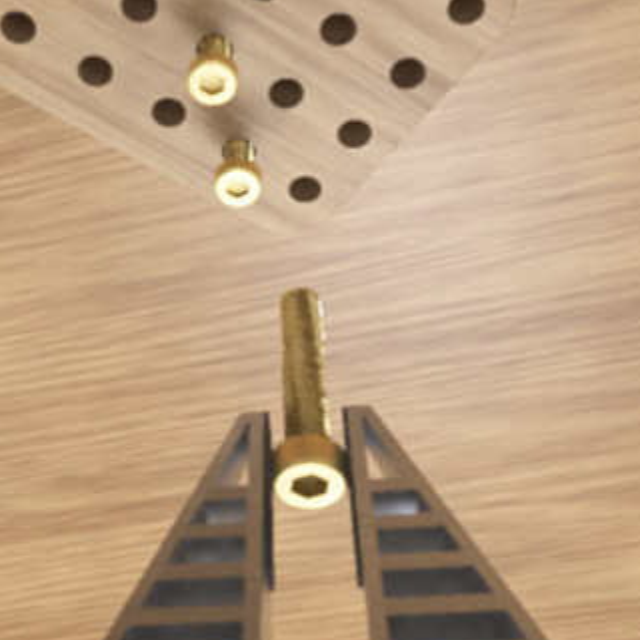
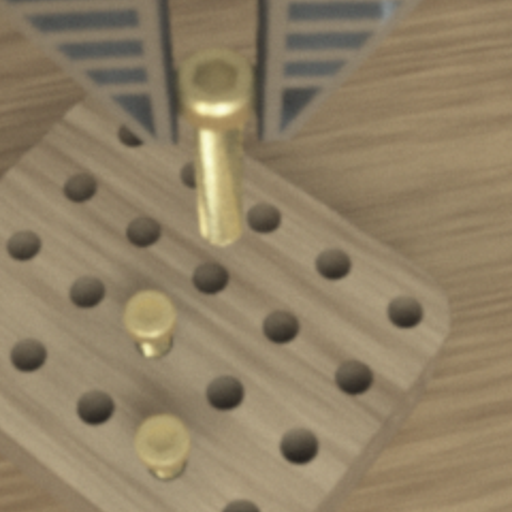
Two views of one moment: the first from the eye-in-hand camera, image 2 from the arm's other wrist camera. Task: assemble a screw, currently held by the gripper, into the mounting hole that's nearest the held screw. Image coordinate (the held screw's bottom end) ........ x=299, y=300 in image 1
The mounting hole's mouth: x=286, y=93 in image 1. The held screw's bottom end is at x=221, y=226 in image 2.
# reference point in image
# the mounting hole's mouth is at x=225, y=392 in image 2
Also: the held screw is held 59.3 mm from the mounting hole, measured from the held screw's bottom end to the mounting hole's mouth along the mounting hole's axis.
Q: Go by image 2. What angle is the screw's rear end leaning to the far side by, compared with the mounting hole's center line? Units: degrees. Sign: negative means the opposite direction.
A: 0
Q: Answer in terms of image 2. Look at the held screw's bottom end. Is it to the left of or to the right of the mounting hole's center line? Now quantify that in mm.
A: Right, 0.5 mm
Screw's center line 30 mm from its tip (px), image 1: x=308, y=469
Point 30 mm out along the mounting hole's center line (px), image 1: x=290, y=184
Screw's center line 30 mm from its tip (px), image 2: x=216, y=90
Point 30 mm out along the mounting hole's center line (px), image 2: x=222, y=321
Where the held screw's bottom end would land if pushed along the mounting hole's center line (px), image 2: x=227, y=392
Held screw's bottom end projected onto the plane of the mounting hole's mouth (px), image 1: x=288, y=92
